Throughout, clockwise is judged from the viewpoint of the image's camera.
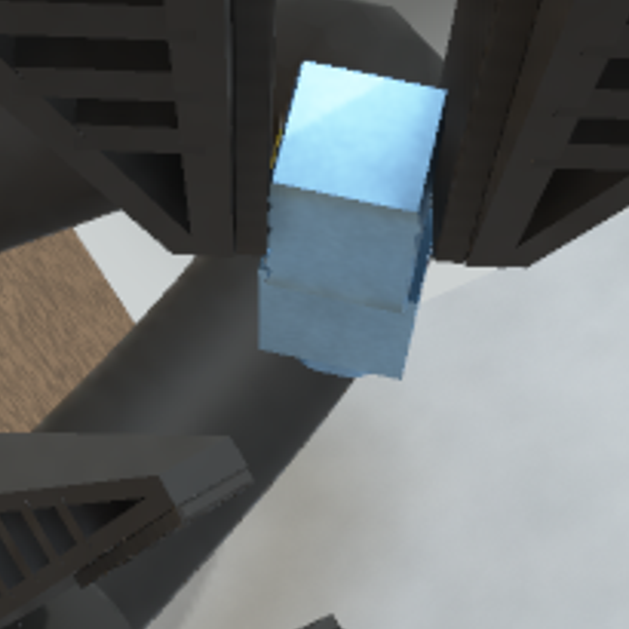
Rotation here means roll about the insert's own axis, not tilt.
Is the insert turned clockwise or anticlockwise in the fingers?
Clockwise
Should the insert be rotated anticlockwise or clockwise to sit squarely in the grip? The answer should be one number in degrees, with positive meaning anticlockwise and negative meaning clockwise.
11
